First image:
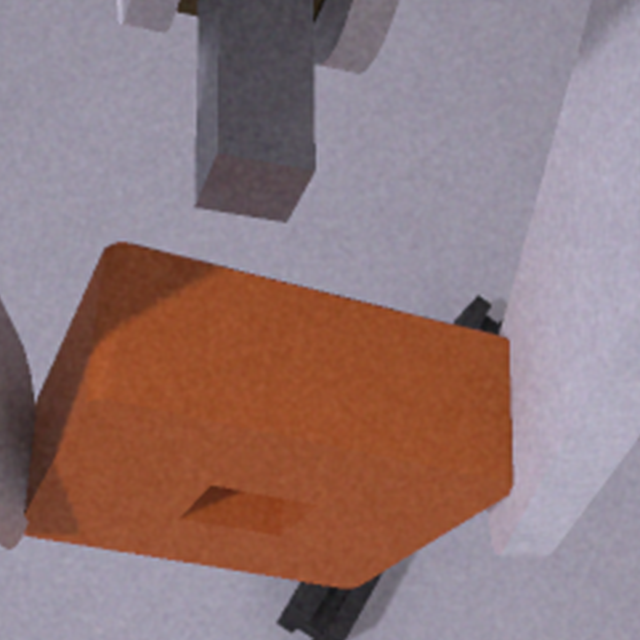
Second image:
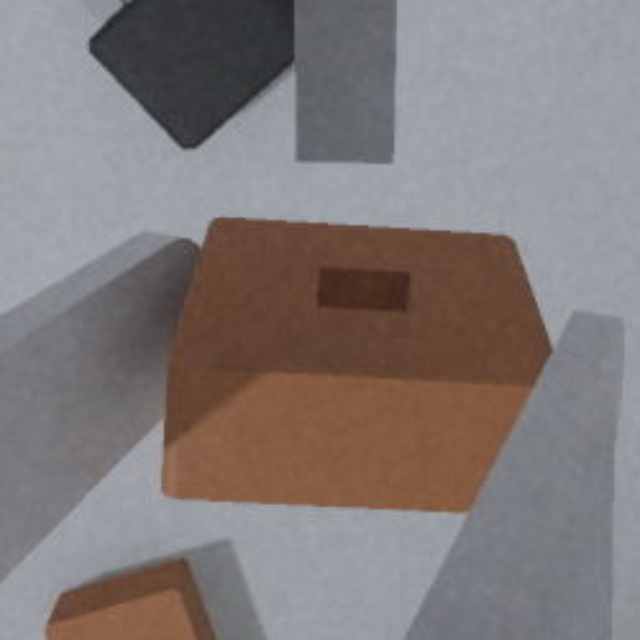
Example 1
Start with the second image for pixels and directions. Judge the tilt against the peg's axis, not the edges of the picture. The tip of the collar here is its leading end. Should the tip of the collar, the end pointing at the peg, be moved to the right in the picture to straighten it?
No
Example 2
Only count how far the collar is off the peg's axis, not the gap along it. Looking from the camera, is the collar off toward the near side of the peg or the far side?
Far side
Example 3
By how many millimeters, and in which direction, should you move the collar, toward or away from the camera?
4 mm toward the camera
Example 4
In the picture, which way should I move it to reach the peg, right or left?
left
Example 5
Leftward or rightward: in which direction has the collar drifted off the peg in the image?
Rightward
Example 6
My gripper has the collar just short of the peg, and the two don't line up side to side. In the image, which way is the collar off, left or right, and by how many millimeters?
Right, 2 mm
